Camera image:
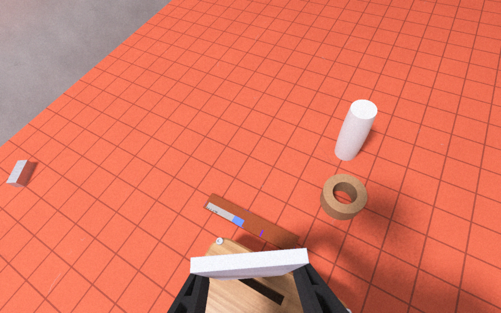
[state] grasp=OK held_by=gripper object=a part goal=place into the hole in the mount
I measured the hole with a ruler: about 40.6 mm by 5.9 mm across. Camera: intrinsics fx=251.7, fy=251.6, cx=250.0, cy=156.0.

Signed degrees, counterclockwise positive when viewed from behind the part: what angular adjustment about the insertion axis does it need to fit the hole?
-33
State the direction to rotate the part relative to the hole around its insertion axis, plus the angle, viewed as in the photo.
clockwise, 33°
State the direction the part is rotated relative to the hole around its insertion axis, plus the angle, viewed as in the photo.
counterclockwise, 33°
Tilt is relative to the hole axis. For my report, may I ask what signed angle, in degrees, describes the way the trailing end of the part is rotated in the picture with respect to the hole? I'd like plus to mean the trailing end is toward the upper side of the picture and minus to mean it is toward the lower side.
-3°
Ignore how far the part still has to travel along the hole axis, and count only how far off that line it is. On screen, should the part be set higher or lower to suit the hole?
lower
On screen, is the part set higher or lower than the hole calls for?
higher
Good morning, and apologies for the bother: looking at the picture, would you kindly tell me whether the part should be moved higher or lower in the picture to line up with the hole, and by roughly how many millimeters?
Lower, by 5.9 mm
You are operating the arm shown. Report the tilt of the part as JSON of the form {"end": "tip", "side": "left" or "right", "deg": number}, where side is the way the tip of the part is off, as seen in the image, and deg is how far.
{"end": "tip", "side": "left", "deg": 5}
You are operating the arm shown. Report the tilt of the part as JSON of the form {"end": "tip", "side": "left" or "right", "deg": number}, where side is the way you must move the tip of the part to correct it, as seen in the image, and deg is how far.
{"end": "tip", "side": "right", "deg": 5}
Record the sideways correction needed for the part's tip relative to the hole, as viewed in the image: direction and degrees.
Right, 5°
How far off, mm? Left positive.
1.7 mm
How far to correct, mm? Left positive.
-1.7 mm
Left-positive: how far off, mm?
1.7 mm
